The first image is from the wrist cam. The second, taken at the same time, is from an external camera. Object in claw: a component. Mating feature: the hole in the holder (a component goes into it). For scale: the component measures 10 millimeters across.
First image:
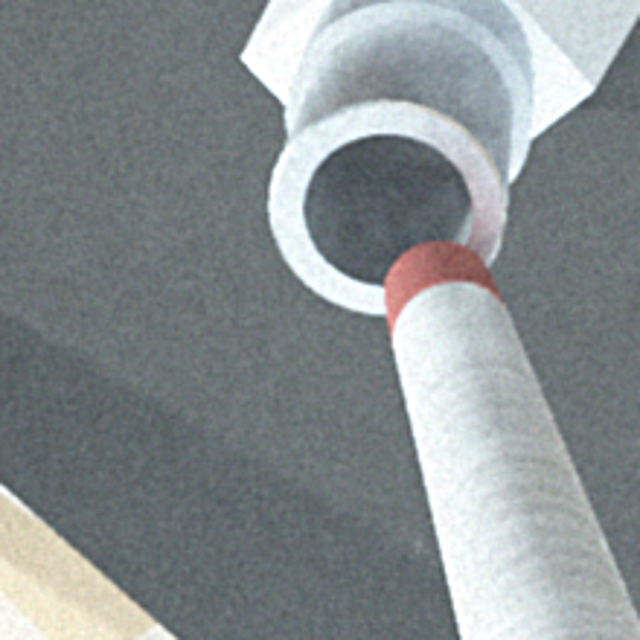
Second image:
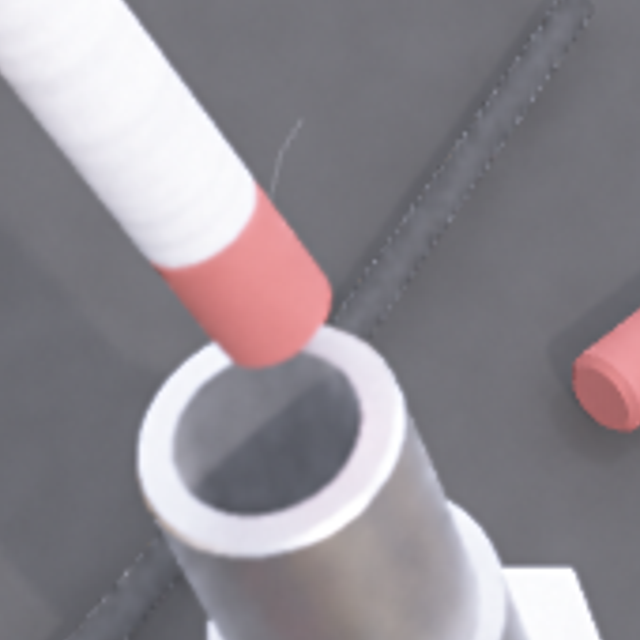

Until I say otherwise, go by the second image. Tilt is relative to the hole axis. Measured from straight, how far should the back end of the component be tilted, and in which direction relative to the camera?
7°, toward the camera

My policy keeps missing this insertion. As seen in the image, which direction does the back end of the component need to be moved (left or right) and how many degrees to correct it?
Right, 9 degrees

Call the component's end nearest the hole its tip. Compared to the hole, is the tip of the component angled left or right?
Right.

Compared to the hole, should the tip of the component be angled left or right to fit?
Left.

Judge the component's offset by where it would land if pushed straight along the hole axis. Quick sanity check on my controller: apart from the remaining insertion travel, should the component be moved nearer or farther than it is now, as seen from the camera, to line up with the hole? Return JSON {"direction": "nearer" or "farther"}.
{"direction": "nearer"}

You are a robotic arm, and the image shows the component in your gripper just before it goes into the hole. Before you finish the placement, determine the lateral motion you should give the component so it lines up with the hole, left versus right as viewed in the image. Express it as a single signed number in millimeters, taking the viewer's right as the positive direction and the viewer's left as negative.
-4.6 mm

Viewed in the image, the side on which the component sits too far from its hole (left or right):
Right
